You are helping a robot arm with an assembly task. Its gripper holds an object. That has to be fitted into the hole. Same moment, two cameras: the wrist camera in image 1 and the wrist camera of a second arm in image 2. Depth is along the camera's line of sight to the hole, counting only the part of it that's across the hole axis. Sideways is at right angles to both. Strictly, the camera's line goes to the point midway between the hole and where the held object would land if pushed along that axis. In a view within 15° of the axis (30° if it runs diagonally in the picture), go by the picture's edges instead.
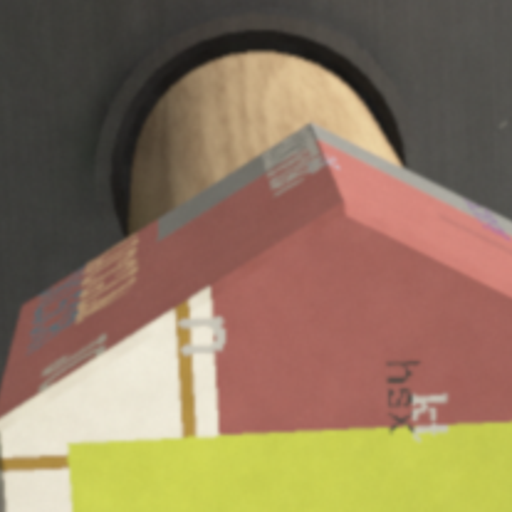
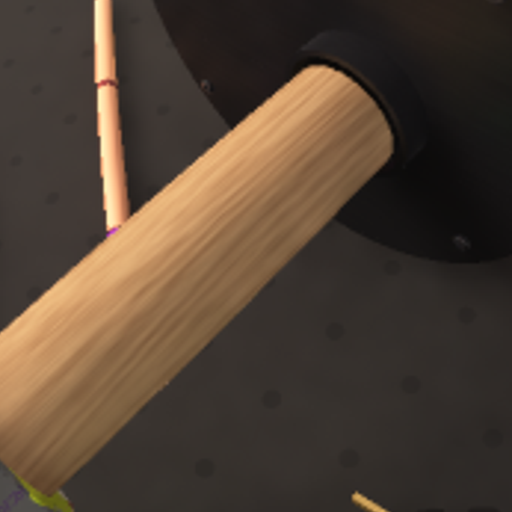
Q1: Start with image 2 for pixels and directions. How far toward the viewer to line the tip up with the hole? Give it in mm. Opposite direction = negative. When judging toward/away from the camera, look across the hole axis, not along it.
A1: -0.2
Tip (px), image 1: (259, 178)
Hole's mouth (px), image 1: (258, 176)
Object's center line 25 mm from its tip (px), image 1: (271, 227)
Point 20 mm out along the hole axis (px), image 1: (267, 213)
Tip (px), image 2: (343, 117)
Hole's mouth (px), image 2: (343, 116)
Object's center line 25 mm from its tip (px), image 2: (262, 192)
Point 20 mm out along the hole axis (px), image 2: (279, 175)
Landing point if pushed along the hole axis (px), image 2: (343, 116)
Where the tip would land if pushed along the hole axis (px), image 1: (259, 178)
